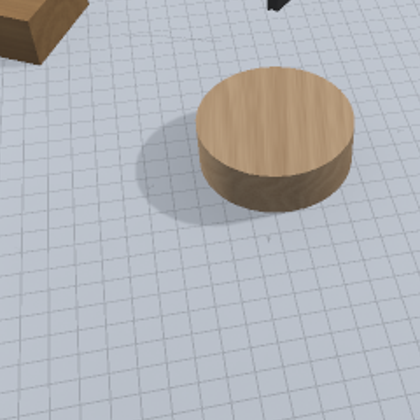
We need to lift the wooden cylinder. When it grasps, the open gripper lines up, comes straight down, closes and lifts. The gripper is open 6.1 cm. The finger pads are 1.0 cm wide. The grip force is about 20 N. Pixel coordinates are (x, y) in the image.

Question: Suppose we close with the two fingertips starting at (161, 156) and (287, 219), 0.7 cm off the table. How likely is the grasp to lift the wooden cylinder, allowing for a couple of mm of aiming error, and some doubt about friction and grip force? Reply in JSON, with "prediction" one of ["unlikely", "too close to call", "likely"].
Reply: {"prediction": "unlikely"}
